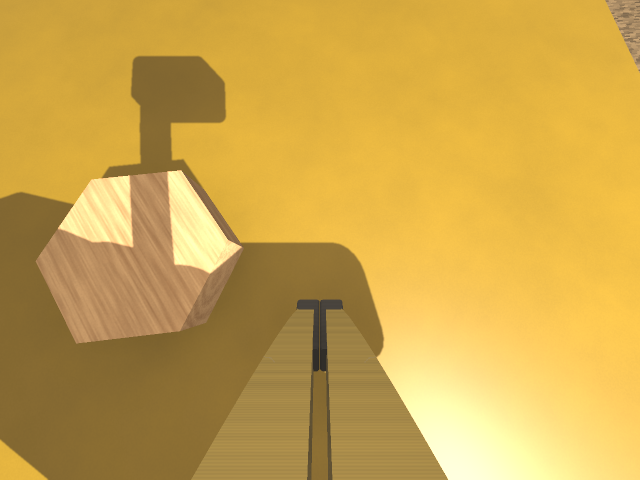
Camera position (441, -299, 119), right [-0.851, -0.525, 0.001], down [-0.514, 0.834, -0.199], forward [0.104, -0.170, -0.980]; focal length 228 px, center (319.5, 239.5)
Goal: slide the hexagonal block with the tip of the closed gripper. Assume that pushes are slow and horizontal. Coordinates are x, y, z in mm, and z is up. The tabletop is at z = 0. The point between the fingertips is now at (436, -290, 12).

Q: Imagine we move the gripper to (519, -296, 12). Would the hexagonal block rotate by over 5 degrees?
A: Yes
